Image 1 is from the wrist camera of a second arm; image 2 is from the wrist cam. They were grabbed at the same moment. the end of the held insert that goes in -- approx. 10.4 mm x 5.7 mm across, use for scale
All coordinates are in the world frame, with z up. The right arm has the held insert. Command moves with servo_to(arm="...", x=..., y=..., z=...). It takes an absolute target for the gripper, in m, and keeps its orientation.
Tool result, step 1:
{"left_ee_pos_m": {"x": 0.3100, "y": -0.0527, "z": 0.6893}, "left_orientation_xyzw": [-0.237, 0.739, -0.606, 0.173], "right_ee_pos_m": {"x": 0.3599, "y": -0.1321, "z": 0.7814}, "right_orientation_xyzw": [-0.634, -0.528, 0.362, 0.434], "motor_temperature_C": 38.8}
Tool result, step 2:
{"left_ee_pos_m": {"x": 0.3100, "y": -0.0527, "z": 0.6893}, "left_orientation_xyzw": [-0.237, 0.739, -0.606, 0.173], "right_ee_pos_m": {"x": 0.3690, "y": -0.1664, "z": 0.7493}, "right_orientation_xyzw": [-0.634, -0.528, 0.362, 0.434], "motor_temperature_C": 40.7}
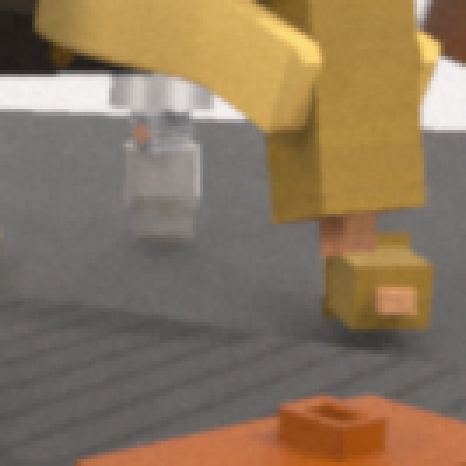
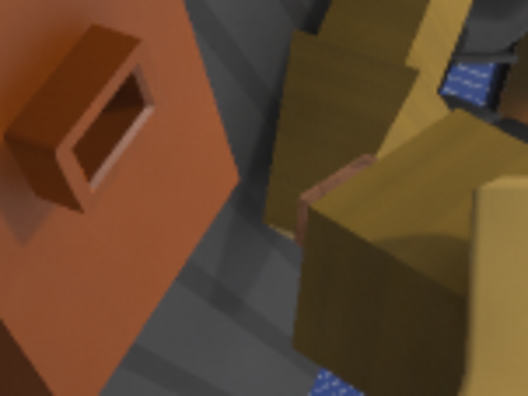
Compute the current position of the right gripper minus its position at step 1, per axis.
{"x": 0.0091, "y": -0.0343, "z": -0.0321}
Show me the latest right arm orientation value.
[-0.634, -0.528, 0.362, 0.434]
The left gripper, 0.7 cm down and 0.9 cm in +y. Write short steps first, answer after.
Now at {"x": 0.3100, "y": -0.0527, "z": 0.6893}
Move by {"x": 0.0000, "y": 0.0090, "z": -0.0070}
x: 0.3100 + 0.0000 = 0.3100
y: -0.0527 + 0.0090 = -0.0437
z: 0.6893 - 0.0070 = 0.6823
So: servo_to(arm="left", x=0.3100, y=-0.0437, z=0.6823)
